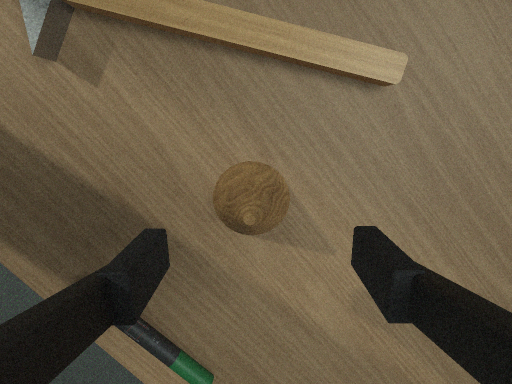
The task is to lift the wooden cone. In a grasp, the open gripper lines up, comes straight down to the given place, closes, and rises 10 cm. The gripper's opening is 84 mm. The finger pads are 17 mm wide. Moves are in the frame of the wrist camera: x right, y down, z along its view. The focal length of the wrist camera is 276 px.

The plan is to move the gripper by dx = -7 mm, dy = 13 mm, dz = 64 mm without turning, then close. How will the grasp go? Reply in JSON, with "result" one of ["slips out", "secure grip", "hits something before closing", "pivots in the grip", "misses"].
{"result": "misses"}

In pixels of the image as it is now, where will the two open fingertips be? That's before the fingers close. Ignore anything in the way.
(188, 248) and (309, 247)
